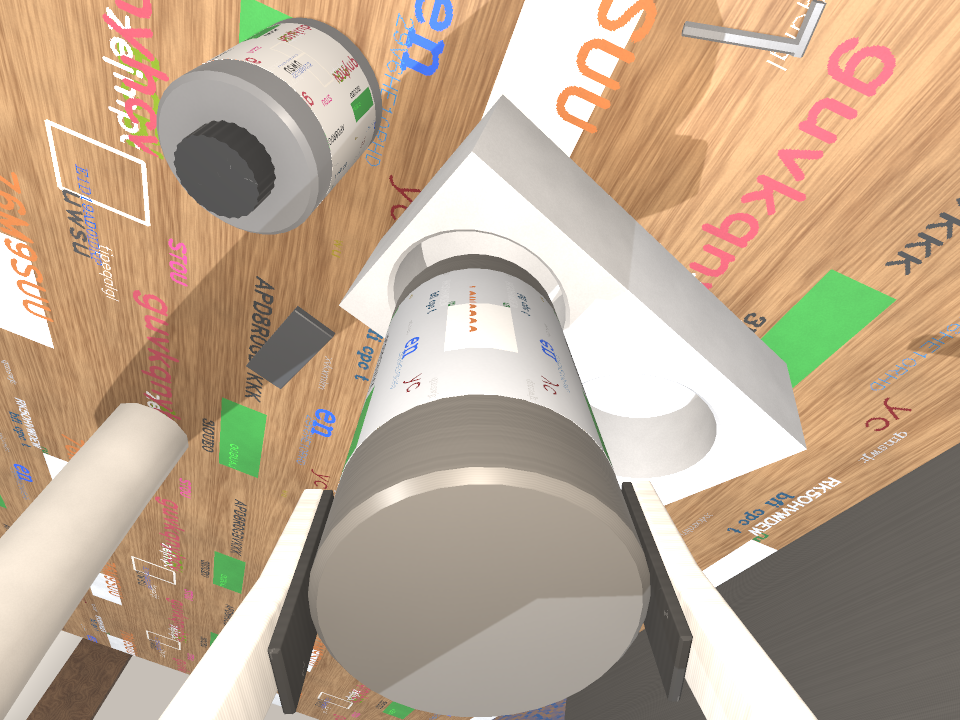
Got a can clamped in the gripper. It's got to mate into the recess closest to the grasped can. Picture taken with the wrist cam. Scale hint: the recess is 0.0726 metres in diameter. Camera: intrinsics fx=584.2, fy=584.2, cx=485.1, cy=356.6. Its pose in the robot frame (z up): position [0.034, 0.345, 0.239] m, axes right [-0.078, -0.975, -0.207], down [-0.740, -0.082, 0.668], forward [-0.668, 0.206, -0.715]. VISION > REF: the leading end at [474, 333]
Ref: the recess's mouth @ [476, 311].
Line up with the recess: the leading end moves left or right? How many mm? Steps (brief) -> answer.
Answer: Leading end at [474, 333], recess at [476, 311]
Gap along the axis ≈ 14.1 mm
Pushed straight in, it lands at [482, 311]
Its miss has a component of 5.1 px right
Scale that way ≈ 2.44 px/mm
Offset = 5.1 / 2.44 = 2.1 mm
Answer: 2.1 mm left
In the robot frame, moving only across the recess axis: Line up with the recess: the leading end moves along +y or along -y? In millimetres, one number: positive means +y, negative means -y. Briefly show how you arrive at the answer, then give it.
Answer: Move right ≈ -2.1 mm, along [-0.34, -0.94, 0.00]
Move farther from the camera ≈ 1.2 mm, along [-0.94, 0.34, 0.00]
y: -2.1 × -0.94 + 1.2 × 0.34 = 2.4 mm
Answer: 2.4
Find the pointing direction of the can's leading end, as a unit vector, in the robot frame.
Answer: [-0.28, 0.25, -0.93]
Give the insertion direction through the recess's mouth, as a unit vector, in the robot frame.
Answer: [0.00, 0.00, -1.00]
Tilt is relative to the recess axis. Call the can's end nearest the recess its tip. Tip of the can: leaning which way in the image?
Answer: Left
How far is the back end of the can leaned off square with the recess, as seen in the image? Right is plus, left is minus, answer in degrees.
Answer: 8°
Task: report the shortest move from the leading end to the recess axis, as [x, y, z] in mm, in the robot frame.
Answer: [-0.5, 2.4, 0.0]
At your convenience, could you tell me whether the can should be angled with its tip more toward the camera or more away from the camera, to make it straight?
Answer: Toward
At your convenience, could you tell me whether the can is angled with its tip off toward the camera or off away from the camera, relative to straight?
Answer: Away
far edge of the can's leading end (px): [455, 398]
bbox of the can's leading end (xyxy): [397, 258, 551, 400]
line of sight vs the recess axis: 40°
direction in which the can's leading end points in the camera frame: [-0.03, -0.43, 0.90]
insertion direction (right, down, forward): [0.21, -0.67, 0.72]
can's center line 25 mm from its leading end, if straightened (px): [459, 377]
